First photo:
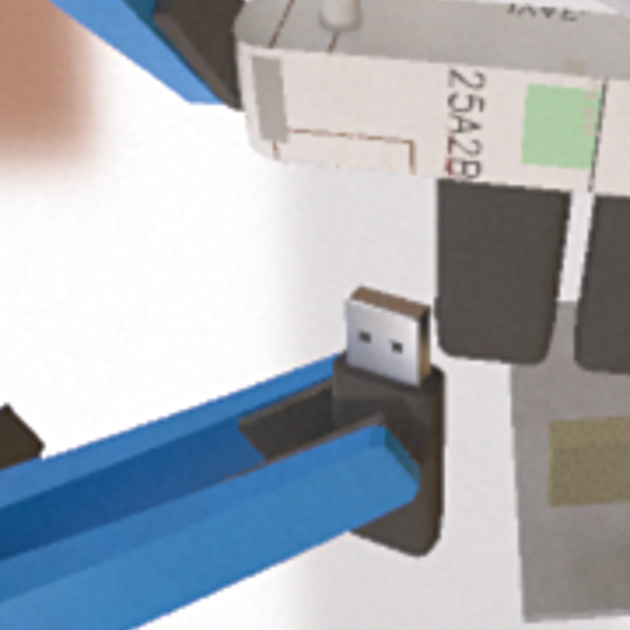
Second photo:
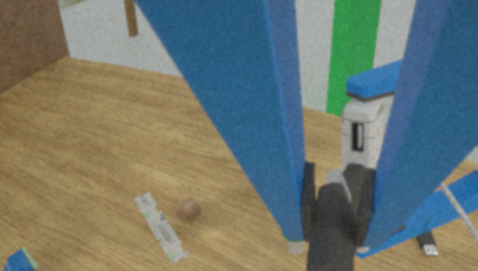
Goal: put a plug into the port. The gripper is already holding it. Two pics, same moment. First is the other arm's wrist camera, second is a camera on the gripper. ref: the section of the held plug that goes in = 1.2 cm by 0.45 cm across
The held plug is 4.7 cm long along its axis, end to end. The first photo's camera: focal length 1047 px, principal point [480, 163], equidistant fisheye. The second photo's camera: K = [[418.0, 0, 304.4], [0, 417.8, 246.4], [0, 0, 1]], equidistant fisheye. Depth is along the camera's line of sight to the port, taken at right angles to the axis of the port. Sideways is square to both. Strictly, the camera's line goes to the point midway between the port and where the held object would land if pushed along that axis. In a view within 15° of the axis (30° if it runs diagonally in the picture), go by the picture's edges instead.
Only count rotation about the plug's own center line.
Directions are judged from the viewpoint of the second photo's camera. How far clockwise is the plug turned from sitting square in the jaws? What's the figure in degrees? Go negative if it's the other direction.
-24
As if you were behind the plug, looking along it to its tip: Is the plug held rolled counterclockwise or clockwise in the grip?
counterclockwise
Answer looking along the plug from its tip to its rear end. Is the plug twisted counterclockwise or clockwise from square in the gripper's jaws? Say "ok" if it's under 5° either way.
clockwise
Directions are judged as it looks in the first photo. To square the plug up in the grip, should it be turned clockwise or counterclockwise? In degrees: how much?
counterclockwise, 24°
